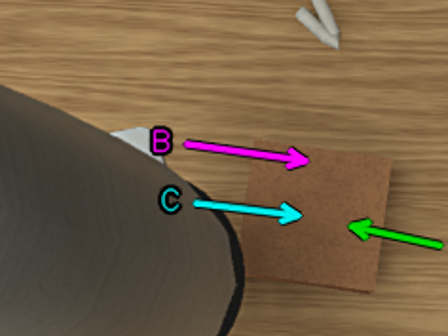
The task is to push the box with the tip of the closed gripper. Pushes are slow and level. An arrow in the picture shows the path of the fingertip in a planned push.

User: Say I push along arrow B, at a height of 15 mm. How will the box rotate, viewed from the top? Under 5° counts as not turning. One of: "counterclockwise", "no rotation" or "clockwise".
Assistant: clockwise
